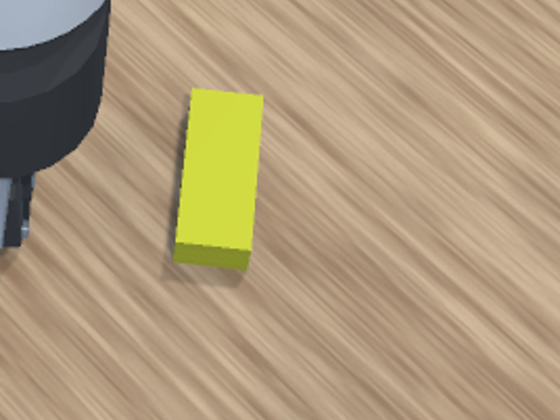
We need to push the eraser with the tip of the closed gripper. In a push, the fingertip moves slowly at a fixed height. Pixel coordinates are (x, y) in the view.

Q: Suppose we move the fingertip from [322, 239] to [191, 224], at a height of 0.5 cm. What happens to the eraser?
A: It slides, and turns clockwise by about 40° (seen from above).
